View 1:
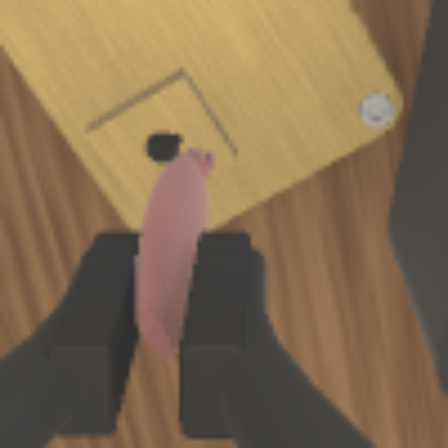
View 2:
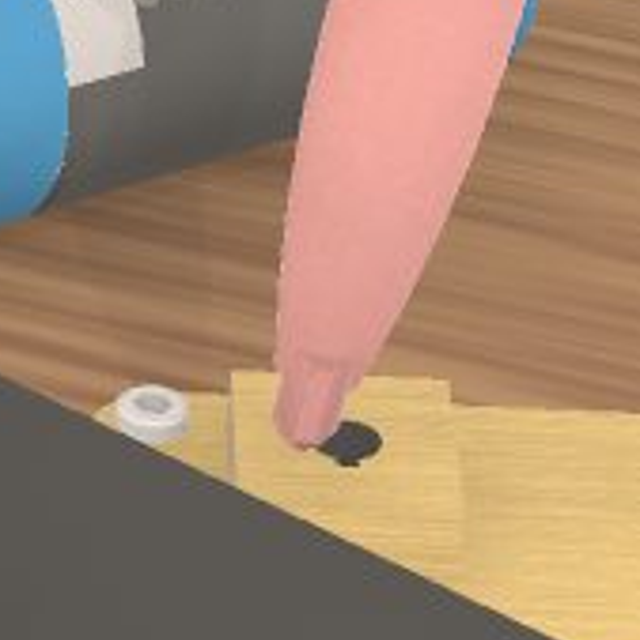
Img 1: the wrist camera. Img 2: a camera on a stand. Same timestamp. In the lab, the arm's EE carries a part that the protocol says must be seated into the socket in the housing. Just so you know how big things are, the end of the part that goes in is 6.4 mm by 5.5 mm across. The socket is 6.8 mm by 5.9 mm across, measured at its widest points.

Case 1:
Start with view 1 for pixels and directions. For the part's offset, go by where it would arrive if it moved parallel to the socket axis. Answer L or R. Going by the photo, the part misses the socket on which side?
R

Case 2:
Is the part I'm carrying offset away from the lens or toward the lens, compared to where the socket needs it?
It's offset away from the lens.

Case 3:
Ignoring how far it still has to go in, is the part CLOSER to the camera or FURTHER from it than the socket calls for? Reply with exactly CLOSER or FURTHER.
FURTHER

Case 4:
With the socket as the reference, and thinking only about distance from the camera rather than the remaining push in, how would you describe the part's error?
Further from the camera than the target

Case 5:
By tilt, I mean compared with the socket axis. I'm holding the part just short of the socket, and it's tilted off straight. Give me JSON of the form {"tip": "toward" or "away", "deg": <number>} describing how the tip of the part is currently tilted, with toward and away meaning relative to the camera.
{"tip": "away", "deg": 8}

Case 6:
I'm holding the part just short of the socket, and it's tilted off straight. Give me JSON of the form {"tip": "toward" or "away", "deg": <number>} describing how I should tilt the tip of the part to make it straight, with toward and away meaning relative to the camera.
{"tip": "toward", "deg": 8}

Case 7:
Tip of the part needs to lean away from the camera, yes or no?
No

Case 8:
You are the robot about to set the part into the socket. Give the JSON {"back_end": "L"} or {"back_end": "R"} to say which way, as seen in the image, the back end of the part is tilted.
{"back_end": "L"}
